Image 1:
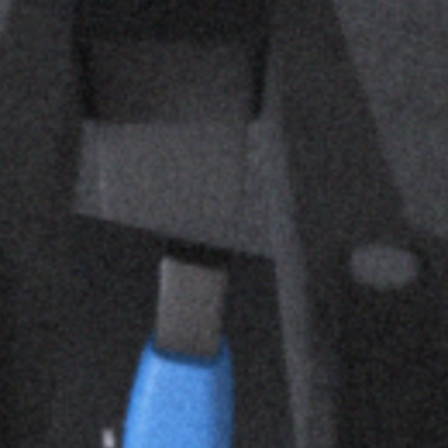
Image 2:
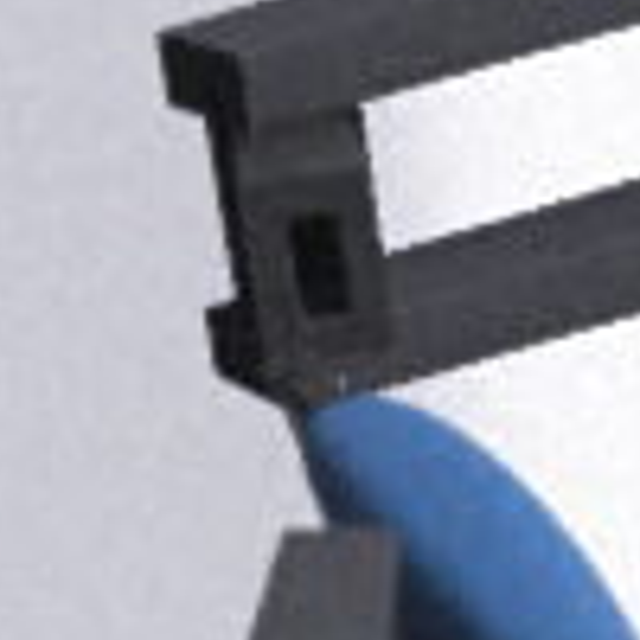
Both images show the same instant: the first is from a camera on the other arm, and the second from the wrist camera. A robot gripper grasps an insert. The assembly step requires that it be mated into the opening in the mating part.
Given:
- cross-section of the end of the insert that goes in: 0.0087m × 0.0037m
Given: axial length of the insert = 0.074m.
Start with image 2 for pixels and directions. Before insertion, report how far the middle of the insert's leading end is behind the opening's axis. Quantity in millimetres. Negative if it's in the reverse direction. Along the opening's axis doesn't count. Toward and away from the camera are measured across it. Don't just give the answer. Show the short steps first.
Image 2: tip at (304, 401), opening at (317, 268)
Image 1: tip at (196, 256), opening at (172, 177)
Let g be the gap along the axis, d the offset away from image 2's camera, and s the offset to the right in image 2
s ≈ -3.9 mm
In image 2 it looks 9.4 mm out along the axis: 0.3 g + 0.95 d + 0.03 s = 9.4
In image 1 it looks 10.2 mm out along the axis: 0.58 g + 0.09 d + 0.81 s = 10.2
Solving: g = 22.6 mm, d = 2.9 mm
Answer: 2.9
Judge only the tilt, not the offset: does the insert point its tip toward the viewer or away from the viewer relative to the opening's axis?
away
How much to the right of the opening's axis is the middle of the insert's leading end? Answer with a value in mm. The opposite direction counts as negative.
-3.9
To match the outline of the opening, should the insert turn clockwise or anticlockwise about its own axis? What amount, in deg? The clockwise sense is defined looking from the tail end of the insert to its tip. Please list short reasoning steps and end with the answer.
Across its tip, its midline runs from (283, 410) to (324, 392)
Matched to the opening, that would run from (281, 406) to (326, 396)
So it's rolled about 12° anticlockwise
Answer: 12 degrees clockwise
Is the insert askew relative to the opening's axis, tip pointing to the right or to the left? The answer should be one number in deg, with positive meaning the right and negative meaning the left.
-9
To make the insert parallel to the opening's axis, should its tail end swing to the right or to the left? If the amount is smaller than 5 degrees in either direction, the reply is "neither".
left
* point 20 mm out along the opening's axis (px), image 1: (172, 268)
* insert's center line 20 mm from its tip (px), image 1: (186, 350)
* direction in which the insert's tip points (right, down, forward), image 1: [0.06, -0.75, -0.66]
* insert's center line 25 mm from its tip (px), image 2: (385, 494)
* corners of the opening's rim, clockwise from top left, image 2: (286, 221), (333, 213), (348, 315), (302, 322)
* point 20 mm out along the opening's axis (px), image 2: (340, 343)
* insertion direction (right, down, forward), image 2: [-0.15, -0.42, 0.90]
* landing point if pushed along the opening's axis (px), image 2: (281, 311)
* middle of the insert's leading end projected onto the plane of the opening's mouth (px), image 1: (198, 153)
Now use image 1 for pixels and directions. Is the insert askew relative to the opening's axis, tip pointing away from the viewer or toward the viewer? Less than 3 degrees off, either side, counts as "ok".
away
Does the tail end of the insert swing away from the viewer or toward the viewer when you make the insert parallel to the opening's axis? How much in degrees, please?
9 degrees away
